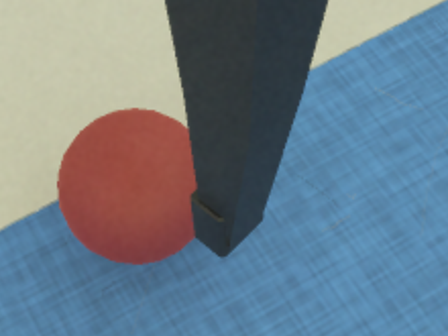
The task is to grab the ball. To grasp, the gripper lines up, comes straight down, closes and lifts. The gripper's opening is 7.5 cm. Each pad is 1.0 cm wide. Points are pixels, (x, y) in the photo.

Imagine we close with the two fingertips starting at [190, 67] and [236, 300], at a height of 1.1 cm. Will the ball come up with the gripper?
No
